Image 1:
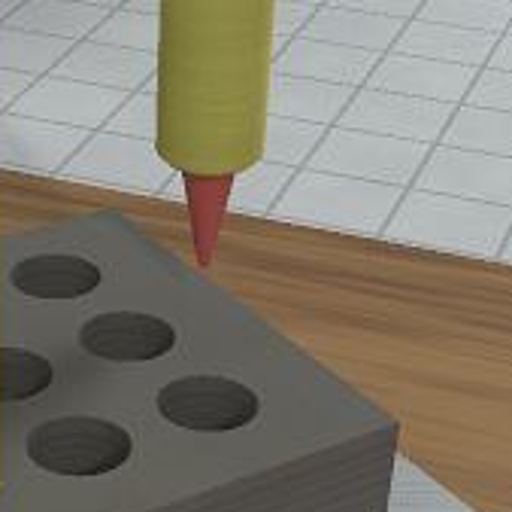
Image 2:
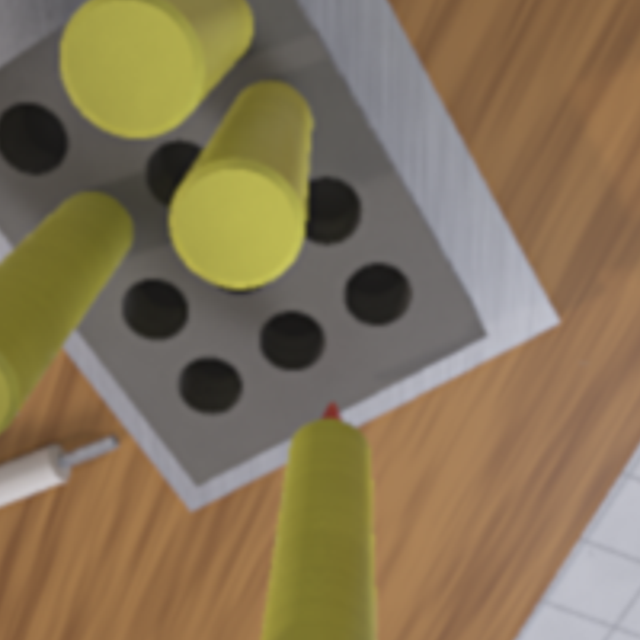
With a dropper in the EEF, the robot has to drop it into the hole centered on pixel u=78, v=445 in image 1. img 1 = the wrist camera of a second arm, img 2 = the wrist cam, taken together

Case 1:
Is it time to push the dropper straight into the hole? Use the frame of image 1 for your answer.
No. Swing the dropper's back end 2° away from the camera, pivoting on its tip. Shift the dropper 18 mm left and 40 mm toward the camera. Then guide it straight in.
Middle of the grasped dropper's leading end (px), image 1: (203, 265)
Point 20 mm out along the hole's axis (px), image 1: (80, 322)
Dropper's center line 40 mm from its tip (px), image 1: (216, 21)
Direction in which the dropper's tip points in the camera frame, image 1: [0.01, 0.78, 0.62]
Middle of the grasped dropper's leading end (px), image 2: (332, 405)
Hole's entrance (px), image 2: (155, 310)
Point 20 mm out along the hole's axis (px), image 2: (136, 349)
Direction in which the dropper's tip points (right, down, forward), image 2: [0.04, -0.35, 0.94]
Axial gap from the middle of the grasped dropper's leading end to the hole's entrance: 8 mm
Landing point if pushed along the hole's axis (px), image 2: (332, 389)
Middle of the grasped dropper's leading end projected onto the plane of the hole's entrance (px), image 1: (201, 307)
